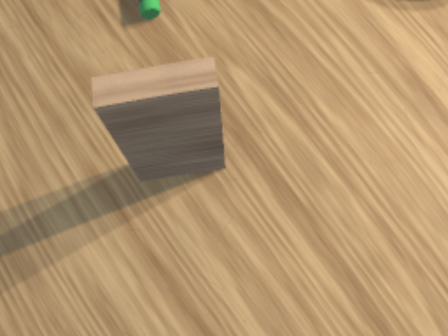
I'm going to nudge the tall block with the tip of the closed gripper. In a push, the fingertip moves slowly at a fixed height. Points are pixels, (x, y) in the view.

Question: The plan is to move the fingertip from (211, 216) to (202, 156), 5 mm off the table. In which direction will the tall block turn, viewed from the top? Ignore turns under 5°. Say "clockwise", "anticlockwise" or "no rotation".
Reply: anticlockwise
